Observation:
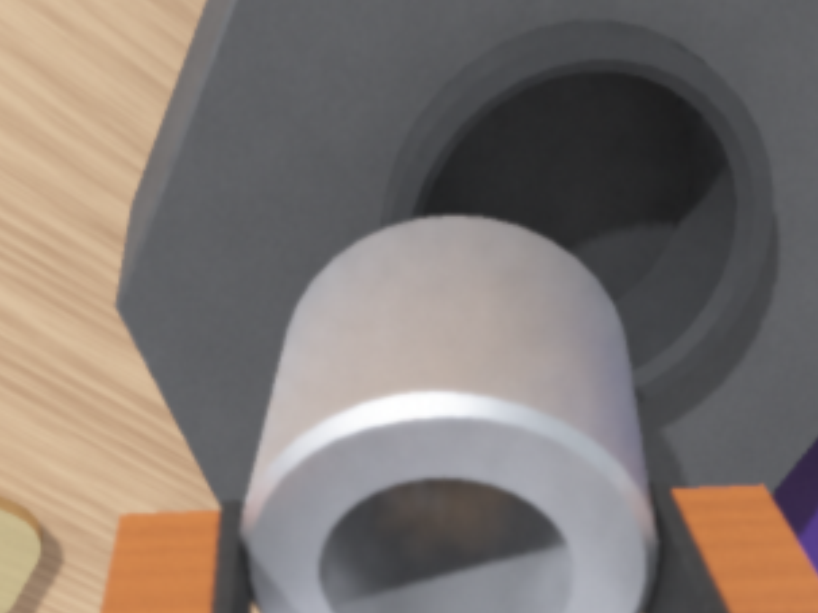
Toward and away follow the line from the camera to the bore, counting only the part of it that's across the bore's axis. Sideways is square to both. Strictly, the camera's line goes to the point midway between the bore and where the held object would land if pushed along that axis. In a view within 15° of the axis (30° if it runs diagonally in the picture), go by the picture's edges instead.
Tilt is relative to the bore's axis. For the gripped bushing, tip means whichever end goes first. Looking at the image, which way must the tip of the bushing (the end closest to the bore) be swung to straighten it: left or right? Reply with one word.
left
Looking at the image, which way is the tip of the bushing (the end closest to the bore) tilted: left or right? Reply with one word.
right
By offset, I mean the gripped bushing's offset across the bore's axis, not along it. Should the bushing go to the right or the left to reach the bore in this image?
The right
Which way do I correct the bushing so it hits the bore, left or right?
right
